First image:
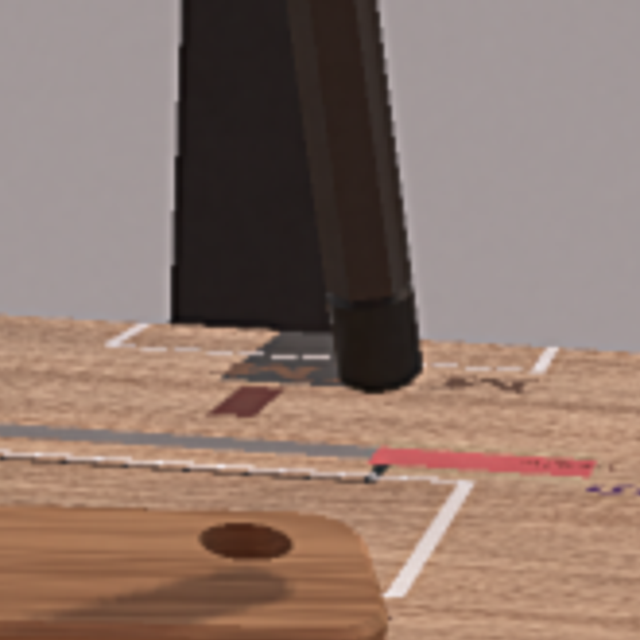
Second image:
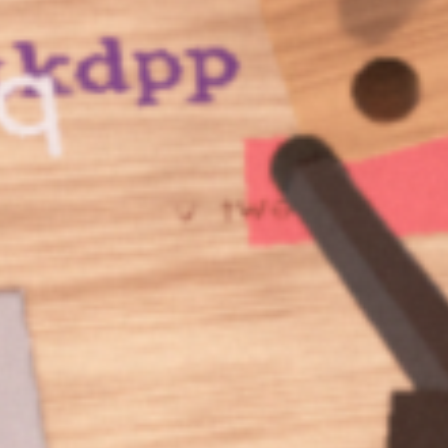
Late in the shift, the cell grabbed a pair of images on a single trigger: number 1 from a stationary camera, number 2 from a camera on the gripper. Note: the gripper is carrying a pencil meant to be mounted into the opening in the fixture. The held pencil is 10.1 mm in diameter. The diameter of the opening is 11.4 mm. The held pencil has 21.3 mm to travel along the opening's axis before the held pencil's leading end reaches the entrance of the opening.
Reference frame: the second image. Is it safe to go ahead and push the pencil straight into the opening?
Not yet. Tilt the pencil's back end 12° to the left and 3° away from the viewer, pivoting on its leading end. Shift the pencil 14.6 mm to the right and 1.2 mm toward the viewer. Then slide it straight in.
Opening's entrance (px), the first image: [246, 541]
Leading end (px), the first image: [381, 379]
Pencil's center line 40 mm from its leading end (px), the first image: [338, 51]
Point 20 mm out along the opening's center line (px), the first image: [256, 383]
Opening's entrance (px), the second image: [386, 90]
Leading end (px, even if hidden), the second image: [301, 164]
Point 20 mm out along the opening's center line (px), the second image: [397, 139]
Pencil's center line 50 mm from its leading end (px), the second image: [394, 290]
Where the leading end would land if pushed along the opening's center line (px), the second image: [295, 111]
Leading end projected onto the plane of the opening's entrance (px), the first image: [367, 546]
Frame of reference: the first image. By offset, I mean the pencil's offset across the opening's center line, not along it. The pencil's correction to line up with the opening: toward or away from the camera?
Toward
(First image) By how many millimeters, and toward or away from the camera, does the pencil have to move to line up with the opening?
1.3 mm toward the camera.
